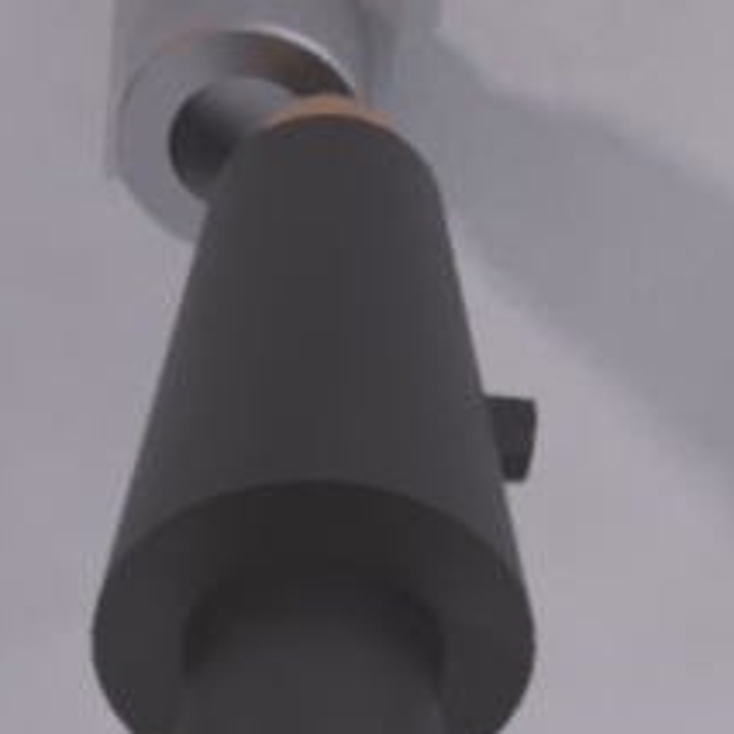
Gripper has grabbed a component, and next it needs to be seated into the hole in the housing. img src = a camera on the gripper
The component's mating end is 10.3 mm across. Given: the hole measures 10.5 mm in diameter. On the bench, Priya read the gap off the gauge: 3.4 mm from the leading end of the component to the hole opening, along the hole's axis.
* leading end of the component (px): [326, 161]
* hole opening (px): [243, 147]
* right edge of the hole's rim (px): [318, 151]
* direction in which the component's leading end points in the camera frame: [0.06, -0.75, 0.66]
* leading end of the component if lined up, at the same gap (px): [240, 174]
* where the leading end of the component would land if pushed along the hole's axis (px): [328, 134]

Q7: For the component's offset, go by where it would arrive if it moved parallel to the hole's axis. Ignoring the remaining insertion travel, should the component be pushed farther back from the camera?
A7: Yes.

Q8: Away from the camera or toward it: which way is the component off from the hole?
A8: toward

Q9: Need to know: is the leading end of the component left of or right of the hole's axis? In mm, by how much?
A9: 5.8 mm right

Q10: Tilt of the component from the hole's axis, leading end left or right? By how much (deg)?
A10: 0°
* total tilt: 0°
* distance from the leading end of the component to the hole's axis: 5.9 mm
